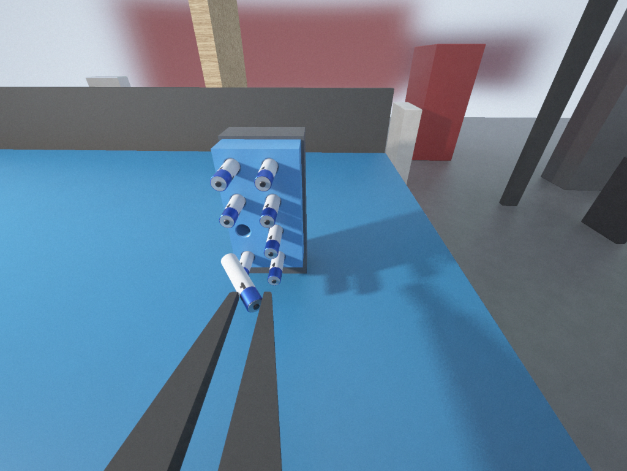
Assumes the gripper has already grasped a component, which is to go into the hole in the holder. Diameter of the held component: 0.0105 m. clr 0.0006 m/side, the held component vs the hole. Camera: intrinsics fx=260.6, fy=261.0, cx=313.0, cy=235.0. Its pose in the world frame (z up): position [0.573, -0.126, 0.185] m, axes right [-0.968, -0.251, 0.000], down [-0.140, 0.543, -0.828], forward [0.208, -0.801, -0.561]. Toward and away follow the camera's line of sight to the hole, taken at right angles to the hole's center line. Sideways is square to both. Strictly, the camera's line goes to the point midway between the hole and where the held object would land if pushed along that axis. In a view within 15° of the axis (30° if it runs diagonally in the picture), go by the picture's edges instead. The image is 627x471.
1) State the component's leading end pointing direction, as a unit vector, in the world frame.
[0.74, -0.66, 0.09]

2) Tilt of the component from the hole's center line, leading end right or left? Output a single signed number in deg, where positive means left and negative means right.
32

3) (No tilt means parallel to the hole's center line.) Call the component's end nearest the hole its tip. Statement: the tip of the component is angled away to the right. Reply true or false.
false

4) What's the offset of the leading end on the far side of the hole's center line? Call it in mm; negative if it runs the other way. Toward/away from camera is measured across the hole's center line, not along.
-4.6

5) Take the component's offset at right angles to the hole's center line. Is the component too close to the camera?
Yes.

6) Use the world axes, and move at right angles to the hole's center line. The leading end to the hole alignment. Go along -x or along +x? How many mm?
0.6 mm +x

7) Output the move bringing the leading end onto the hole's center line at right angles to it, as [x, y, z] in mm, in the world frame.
[0.6, 0.2, -4.9]
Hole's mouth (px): (243, 231)
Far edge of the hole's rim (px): (240, 236)
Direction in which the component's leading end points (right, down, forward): [-0.55, -0.54, 0.64]
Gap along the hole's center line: 42.2 mm
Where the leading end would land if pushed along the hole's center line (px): (243, 225)
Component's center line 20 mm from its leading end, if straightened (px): (219, 280)
